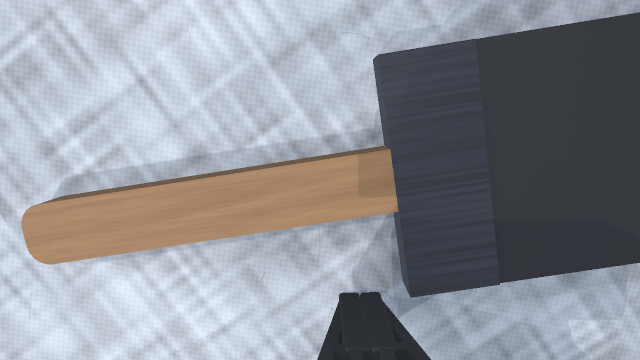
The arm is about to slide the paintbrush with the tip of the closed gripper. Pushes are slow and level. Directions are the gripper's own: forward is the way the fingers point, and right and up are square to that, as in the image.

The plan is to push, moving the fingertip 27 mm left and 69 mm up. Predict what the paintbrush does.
It slides, and turns clockwise by about 30° (seen from above).

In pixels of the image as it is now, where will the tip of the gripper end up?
(261, 93)

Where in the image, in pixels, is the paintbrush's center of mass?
(412, 174)

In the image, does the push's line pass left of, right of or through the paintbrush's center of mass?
Left of it

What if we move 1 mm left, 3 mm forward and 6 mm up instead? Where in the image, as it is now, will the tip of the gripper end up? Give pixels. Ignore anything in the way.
(355, 300)
